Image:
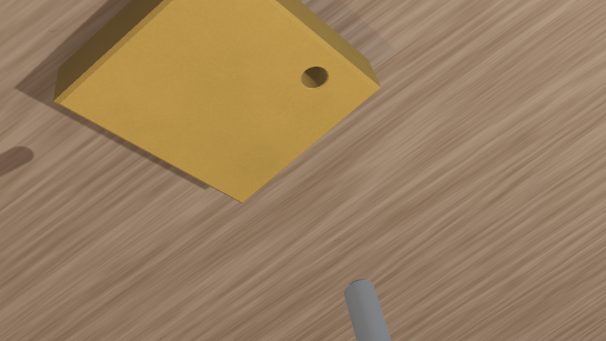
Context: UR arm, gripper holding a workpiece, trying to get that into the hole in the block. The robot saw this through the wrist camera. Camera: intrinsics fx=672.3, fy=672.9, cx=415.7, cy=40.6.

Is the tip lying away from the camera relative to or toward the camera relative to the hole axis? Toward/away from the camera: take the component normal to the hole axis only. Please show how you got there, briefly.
Tip at x=357, y=286, hole at x=314, y=78
Gap along the axis ≈ 88.8 mm
Pushed straight in, it lands at x=288, y=54
Its miss has a component of 30.0 px toward the camera
Scale that way ≈ 2.45 px/mm
Offset = 30.0 / 2.45 = 12.2 mm
Answer: toward
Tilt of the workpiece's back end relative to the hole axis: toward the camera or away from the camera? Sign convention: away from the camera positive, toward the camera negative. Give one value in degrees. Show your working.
If it were straight, the workpiece would be seen about 56° from end-on
It's seen about 56° from end-on
Its back end leans 56 - 56 = 0°
Answer: 0
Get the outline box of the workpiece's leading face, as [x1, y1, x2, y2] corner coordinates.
[347, 279, 367, 293]
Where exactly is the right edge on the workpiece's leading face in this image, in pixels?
x=367, y=282
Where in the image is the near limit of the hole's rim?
x=311, y=68
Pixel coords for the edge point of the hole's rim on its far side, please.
x=317, y=88
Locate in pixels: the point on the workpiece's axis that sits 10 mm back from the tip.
x=369, y=326
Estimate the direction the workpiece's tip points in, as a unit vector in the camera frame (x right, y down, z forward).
[-0.31, -0.55, 0.77]
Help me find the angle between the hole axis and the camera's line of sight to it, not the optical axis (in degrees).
39°
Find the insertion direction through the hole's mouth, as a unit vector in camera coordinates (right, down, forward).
[-0.31, -0.55, 0.77]
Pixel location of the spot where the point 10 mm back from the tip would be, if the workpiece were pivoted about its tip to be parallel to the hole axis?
x=369, y=326
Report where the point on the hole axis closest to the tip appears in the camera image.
x=391, y=307
